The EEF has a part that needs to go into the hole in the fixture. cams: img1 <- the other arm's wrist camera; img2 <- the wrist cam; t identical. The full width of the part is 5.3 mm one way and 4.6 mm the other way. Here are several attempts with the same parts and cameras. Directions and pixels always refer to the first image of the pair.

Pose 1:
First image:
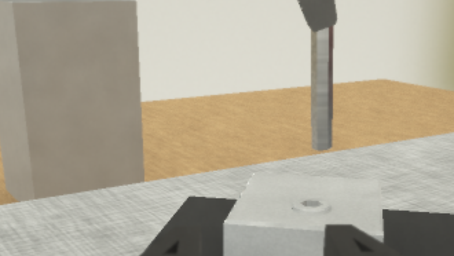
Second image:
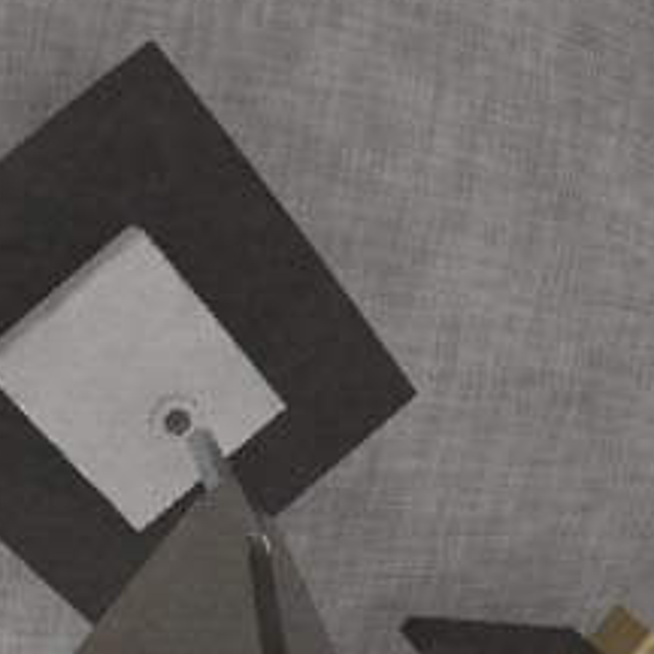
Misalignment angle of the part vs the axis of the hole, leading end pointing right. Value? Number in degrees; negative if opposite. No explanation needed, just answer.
3
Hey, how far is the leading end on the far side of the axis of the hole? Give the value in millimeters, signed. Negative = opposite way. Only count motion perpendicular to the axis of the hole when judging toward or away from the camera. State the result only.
0.0
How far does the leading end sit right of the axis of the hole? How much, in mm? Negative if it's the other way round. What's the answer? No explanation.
1.7
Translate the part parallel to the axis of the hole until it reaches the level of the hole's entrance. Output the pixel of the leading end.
[318, 204]
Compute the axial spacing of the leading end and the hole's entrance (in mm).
14.7 mm

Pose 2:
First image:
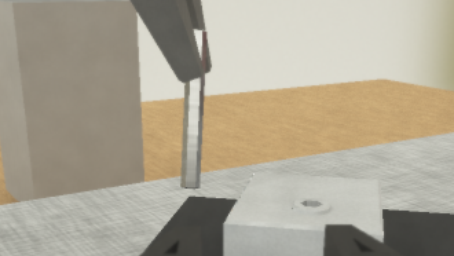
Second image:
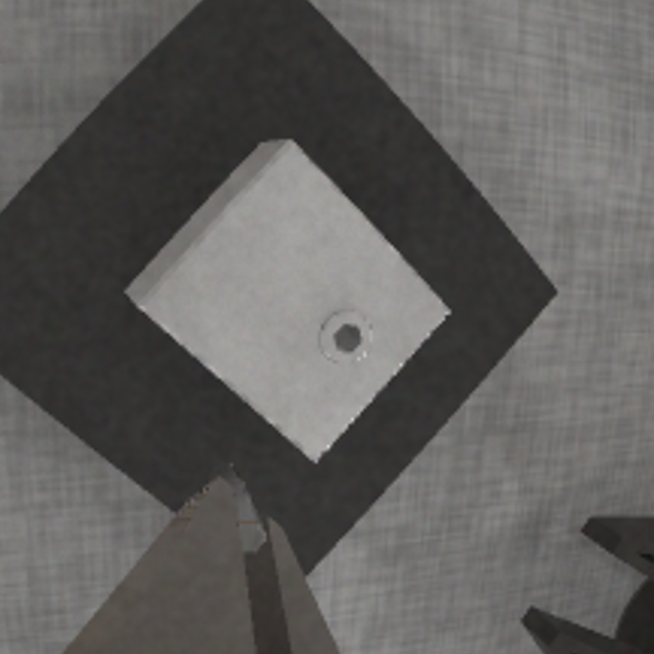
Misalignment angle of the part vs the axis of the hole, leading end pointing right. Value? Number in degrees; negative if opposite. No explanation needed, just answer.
-2
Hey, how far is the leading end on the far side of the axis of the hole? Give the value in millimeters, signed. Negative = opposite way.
6.1
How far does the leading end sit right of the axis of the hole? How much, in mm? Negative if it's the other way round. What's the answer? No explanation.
-32.4
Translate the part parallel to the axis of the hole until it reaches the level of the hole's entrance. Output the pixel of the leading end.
[190, 194]
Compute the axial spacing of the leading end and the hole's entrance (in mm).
1.7 mm

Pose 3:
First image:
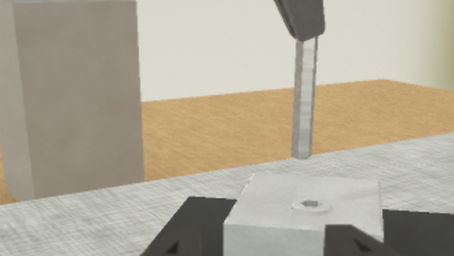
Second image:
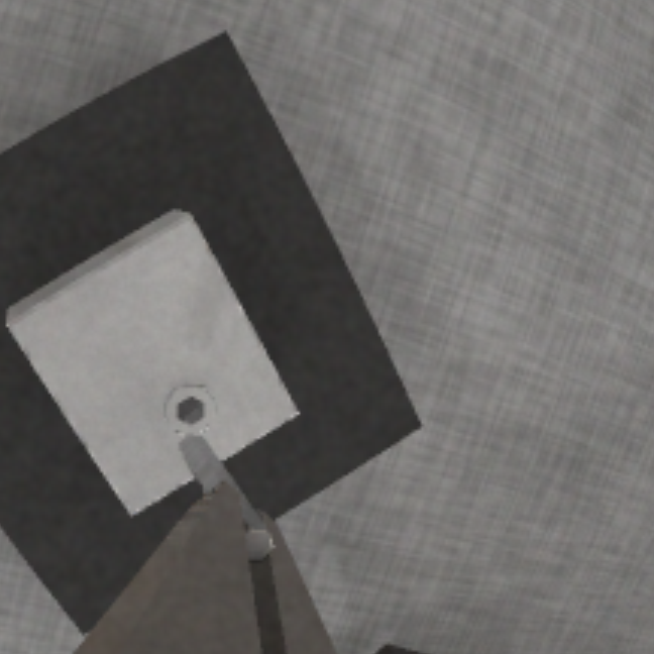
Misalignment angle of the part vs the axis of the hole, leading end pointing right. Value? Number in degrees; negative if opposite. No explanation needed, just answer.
0
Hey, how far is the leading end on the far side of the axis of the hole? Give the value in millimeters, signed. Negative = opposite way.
-1.0
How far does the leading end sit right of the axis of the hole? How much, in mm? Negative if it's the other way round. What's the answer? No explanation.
-3.4
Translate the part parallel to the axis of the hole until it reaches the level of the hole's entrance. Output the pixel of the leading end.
[298, 204]
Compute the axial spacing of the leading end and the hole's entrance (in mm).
12.6 mm

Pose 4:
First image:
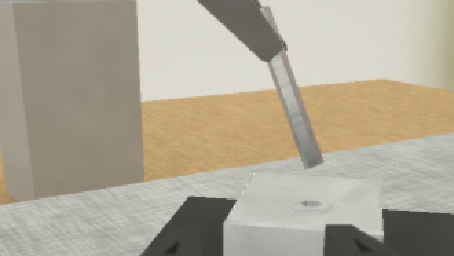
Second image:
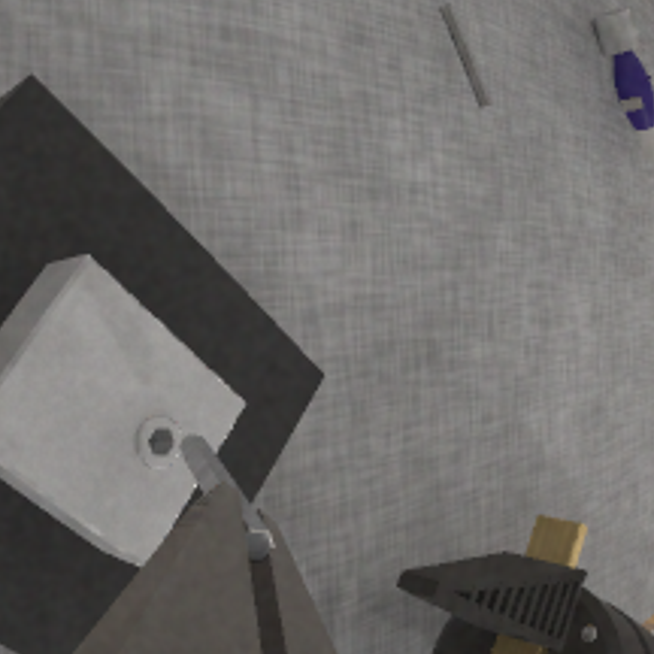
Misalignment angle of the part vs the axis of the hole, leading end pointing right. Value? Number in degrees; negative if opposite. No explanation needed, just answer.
23
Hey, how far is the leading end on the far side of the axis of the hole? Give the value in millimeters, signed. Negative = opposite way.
-0.1
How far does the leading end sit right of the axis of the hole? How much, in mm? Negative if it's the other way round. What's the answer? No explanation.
0.2
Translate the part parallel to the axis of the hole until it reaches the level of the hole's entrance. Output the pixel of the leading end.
[312, 203]
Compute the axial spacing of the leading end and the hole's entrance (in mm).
10.0 mm
